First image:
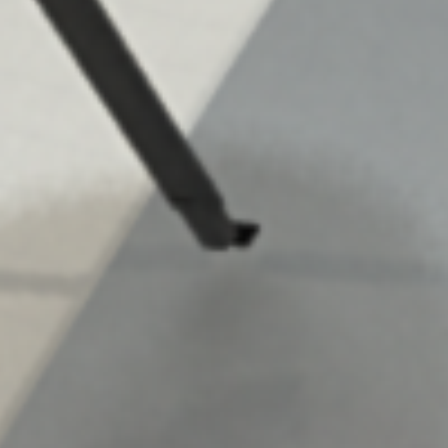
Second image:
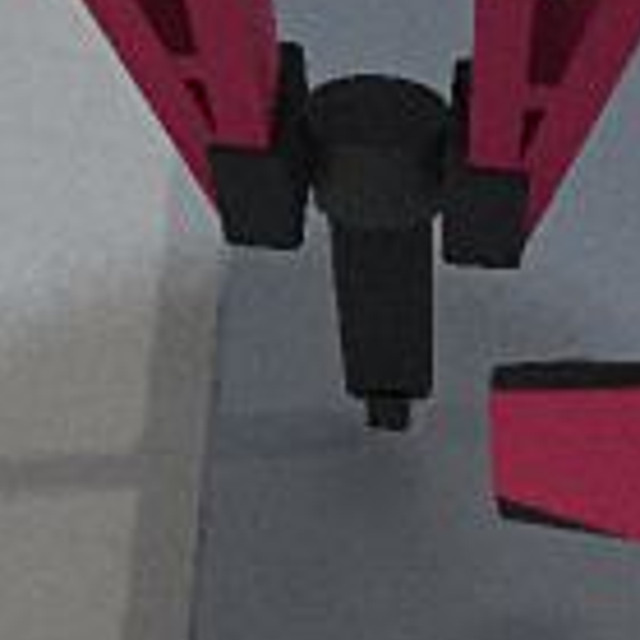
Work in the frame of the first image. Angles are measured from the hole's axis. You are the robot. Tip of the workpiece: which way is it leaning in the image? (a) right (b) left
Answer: a
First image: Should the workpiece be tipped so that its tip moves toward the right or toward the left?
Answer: Its tip should move toward the left.
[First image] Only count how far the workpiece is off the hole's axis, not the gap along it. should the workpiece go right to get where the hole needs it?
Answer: yes
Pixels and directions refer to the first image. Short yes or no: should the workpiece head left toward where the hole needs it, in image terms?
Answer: No
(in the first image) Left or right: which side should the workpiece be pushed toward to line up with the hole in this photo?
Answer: right
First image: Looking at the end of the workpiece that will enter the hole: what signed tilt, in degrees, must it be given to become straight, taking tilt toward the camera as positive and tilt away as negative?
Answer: 4°
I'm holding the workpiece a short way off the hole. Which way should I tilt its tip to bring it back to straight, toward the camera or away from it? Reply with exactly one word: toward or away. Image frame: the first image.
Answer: toward
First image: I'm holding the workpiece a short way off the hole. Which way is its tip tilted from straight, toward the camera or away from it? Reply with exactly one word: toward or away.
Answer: away
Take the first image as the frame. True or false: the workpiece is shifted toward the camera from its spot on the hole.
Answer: True
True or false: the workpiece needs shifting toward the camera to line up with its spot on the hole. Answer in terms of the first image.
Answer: False
